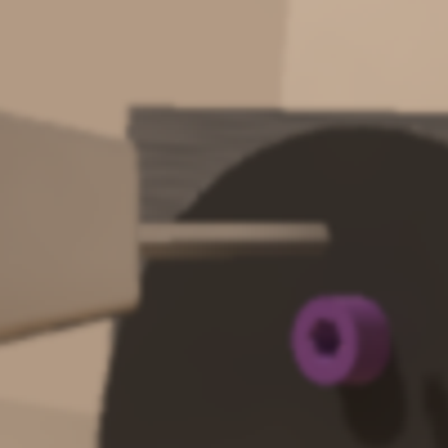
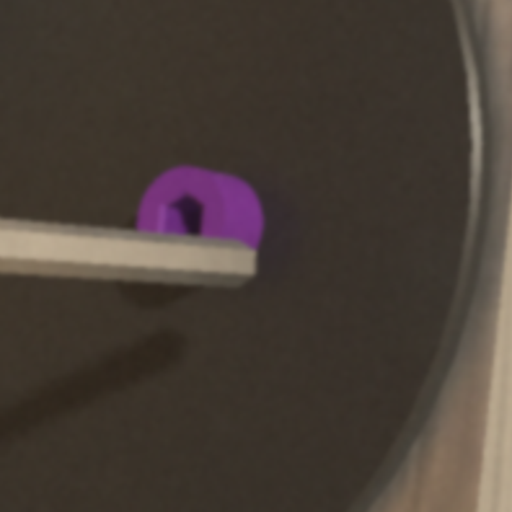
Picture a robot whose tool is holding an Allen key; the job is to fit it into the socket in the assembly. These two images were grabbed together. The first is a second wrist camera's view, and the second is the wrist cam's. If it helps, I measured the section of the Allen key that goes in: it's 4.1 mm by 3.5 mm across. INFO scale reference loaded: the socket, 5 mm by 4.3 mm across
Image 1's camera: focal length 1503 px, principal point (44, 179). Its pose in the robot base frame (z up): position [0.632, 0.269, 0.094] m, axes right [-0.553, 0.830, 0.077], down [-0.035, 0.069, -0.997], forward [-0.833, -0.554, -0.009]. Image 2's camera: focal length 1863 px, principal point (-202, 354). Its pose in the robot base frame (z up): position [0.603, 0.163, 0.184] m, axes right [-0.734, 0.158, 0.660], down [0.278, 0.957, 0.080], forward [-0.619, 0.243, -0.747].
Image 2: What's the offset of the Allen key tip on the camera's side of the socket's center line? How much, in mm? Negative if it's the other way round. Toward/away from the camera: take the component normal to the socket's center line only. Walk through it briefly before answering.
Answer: Image 2: leading end at (240, 263), socket at (180, 219)
Image 1: leading end at (317, 238), socket at (324, 340)
Let g be the gap along the axis, d the offset away from image 2's camera, and s the offset downward in image 2
s ≈ 2.9 mm
In image 2 it looks -5.8 mm out along the axis: 0.61 g + 0.79 d - 0.01 s = -5.8
In image 1 it looks -11.5 mm across the axis (down is positive): 0.97 d + 0.26 s = -11.5
Solving: g = 6.9 mm, d = -12.6 mm
Answer: 12.6
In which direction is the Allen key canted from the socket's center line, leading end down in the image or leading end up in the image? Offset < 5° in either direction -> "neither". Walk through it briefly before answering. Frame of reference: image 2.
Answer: Leading end at (240, 263)
20 mm back along its center line: (84, 251)
If it were straight, that would be at (92, 238)
The difference has a component of 14.7 px down in the image
At about 12.61 px/mm, that's 14.7 / 12.61 = 1.2 mm
Its rear end leans asin(1.2 / 20) = 3° that way, so its leading end points up in the image
Answer: neither
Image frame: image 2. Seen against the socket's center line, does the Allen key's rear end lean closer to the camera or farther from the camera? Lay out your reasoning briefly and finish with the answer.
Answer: If it were straight, the Allen key would be seen about 35° from end-on
It's seen about 37° from end-on
Its rear end leans 37 - 35 = 2° farther from the camera, so its leading end points closer to the camera
Answer: farther
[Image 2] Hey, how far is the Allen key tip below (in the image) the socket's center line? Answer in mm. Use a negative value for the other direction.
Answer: 2.9
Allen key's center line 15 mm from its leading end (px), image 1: (225, 239)
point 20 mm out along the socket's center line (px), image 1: (198, 341)
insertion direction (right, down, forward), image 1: [0.80, 0.06, 0.59]
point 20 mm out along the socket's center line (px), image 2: (40, 193)
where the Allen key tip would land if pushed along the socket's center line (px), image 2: (286, 271)
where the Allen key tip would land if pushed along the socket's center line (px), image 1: (360, 240)
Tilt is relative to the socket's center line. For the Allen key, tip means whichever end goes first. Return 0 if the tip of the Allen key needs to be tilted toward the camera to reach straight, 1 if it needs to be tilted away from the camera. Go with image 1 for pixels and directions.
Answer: 0
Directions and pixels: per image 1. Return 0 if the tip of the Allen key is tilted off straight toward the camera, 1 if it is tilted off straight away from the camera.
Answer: 1
